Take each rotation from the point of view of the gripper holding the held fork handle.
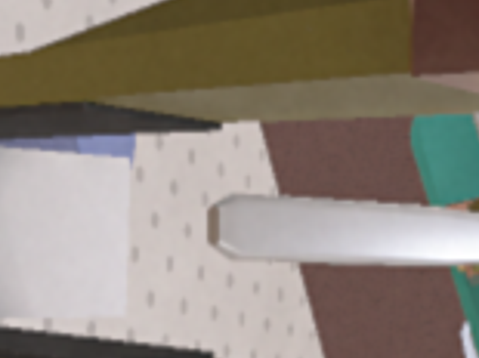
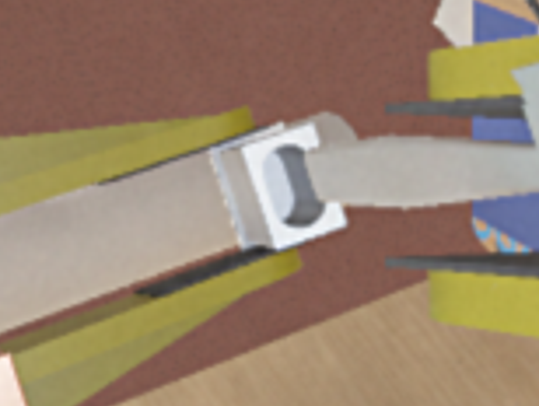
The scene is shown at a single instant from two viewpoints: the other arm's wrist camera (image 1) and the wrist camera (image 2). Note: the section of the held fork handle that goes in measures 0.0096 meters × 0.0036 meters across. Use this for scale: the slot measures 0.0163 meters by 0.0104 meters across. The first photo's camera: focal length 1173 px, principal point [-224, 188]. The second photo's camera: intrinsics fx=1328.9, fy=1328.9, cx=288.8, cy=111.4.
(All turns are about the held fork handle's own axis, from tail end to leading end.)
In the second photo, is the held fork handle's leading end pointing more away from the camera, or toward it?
Away

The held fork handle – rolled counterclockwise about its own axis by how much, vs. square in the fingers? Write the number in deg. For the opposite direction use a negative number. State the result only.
19.1
